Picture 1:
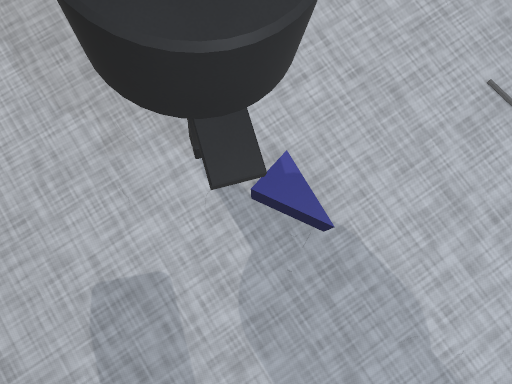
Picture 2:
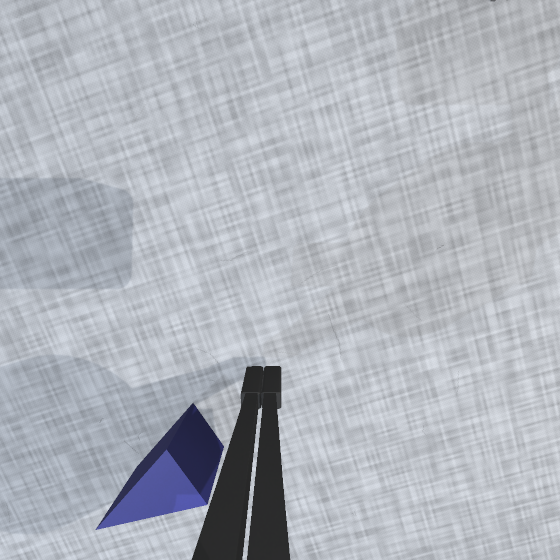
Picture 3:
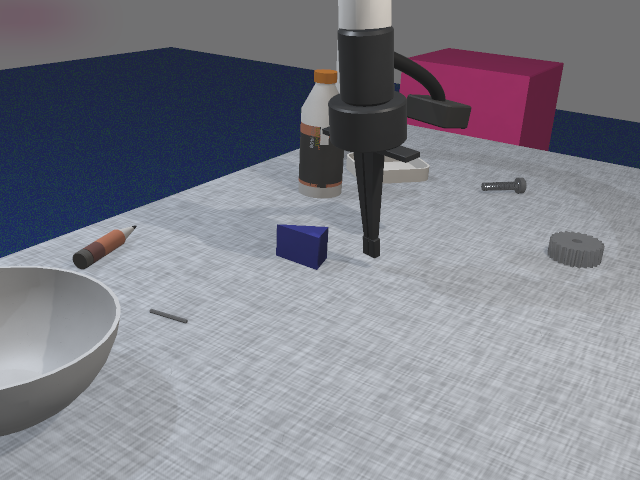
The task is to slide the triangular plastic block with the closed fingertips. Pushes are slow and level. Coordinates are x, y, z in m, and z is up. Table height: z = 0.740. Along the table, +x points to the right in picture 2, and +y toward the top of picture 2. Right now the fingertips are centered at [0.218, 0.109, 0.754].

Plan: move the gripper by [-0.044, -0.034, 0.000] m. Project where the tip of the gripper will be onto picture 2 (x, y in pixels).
[181, 433]

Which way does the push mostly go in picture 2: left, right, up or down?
left

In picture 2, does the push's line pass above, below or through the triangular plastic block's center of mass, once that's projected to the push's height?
Above it

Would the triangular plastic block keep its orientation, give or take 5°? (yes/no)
no

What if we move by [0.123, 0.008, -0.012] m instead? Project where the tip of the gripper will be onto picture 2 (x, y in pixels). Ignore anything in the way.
[486, 350]

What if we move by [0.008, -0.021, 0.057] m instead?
[278, 517]

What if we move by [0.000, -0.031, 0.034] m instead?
[259, 483]

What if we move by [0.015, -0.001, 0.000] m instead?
[292, 374]

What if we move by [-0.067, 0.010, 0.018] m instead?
[112, 371]
